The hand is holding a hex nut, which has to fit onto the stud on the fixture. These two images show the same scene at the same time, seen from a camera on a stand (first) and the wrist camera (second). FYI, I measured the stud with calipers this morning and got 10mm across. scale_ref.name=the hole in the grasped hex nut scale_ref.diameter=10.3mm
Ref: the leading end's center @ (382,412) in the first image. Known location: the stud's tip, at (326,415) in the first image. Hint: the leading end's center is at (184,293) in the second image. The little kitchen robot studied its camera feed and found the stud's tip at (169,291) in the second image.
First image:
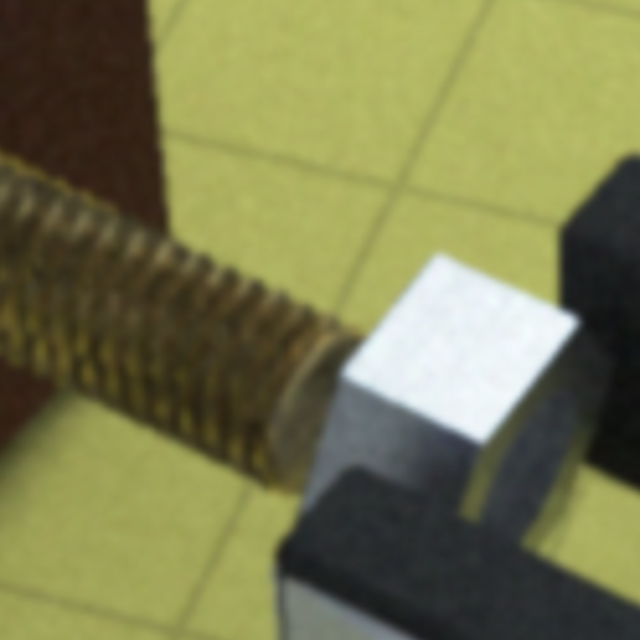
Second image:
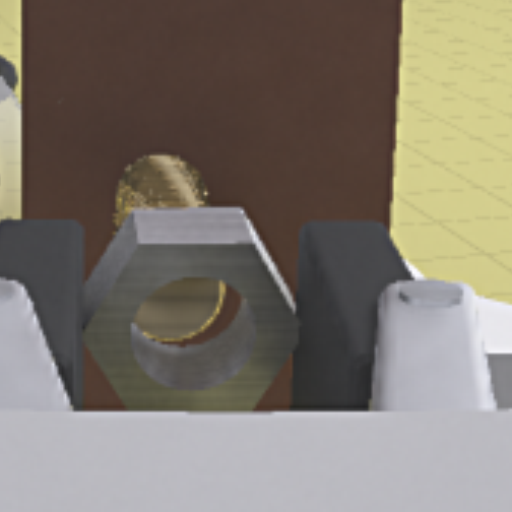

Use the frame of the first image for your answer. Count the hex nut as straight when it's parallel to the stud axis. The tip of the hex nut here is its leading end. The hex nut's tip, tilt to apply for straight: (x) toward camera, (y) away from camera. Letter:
y

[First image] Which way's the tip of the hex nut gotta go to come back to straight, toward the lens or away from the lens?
Away

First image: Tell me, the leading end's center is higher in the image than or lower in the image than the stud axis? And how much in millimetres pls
higher, 1.4 mm

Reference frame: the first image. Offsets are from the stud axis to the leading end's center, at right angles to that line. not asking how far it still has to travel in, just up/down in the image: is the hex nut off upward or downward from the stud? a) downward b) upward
b
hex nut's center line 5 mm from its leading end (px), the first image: (466,452)
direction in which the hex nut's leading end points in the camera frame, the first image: [-0.83, -0.43, 0.36]
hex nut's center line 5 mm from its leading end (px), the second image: (189,317)
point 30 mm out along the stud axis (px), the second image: (183,437)
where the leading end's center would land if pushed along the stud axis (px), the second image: (182,282)
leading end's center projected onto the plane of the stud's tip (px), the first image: (338,390)
